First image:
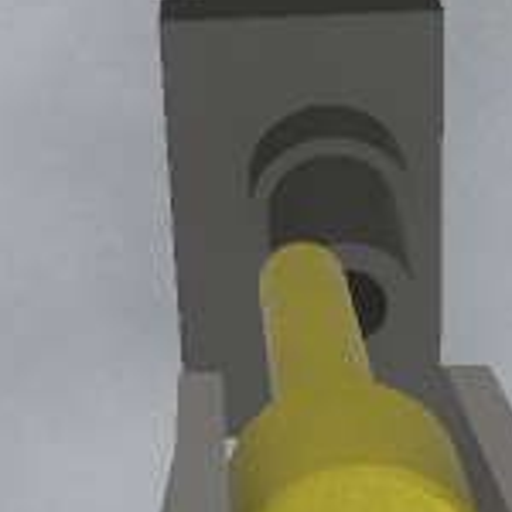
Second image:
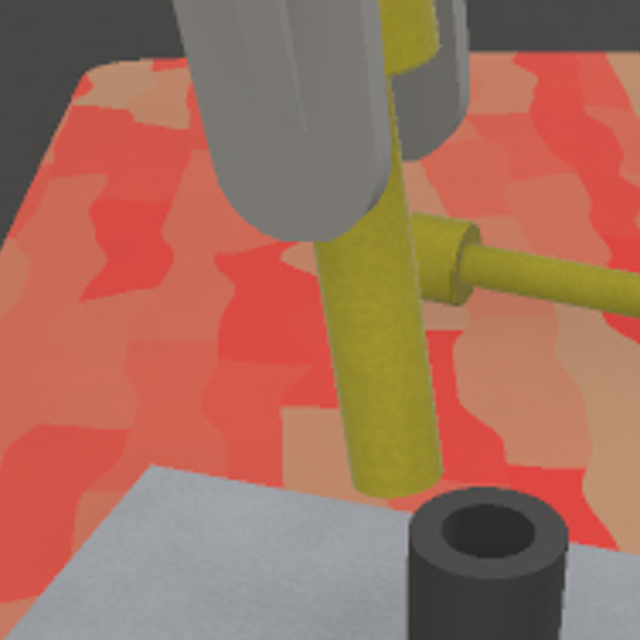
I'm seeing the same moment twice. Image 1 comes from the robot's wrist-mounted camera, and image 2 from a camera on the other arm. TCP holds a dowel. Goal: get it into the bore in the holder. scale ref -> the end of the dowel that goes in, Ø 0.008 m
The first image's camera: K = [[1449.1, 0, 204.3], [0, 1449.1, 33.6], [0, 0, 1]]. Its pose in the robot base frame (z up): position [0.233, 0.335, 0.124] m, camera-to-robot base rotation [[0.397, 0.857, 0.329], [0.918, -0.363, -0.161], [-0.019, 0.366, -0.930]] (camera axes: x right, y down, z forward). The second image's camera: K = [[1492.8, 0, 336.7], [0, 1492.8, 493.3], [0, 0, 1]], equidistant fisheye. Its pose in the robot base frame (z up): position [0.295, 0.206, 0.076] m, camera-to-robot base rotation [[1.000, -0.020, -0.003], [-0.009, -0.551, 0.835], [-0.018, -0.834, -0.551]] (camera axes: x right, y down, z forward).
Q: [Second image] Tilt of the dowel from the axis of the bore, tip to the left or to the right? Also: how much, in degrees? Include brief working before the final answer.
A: Tip at [397, 475]
20 mm back along its center line: [365, 256]
If it were straight, that would be at [398, 262]
The difference has a component of 33.9 px to the left
At about 12.56 px/mm, that's 33.9 / 12.56 = 2.7 mm
Its back end leans asin(2.7 / 20) = 8° that way, so its tip points to the right
Final answer: right, 8°
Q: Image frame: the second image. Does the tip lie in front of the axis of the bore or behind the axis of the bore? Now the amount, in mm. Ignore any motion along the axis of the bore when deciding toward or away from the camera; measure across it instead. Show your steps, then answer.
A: The second image: tip at [397, 475], bore at [488, 530]
The first image: tip at [302, 283], bore at [344, 307]
Let g be the gap along the axis, d the offset away from the second image's camera, and s the offset to the right in the second image
s ≈ -8.1 mm
In the second image it looks 4.4 mm out along the axis: 0.82 g + 0.57 d + 0.02 s = 4.4
In the first image it looks -3.6 mm across the axis (right is positive): 0.98 d + 0.18 s = -3.6
Solving: g = 7.1 mm, d = -2.2 mm
Final answer: in front, 2.2 mm
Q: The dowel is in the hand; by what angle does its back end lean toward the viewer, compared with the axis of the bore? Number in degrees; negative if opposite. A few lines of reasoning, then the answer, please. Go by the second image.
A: If it were straight, the dowel would be seen about 57° from end-on
It's seen about 62° from end-on
Its back end leans 62 - 57 = 5° away from the viewer, so its tip points toward the viewer
Final answer: -5
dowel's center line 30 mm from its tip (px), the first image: [333, 444]
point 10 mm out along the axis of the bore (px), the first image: [352, 365]
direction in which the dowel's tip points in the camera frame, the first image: [-0.01, -0.22, 0.98]
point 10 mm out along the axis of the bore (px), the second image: [492, 435]
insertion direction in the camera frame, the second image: [0.02, 0.83, 0.55]
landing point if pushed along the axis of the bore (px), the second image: [397, 542]
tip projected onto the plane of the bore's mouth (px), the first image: [298, 244]
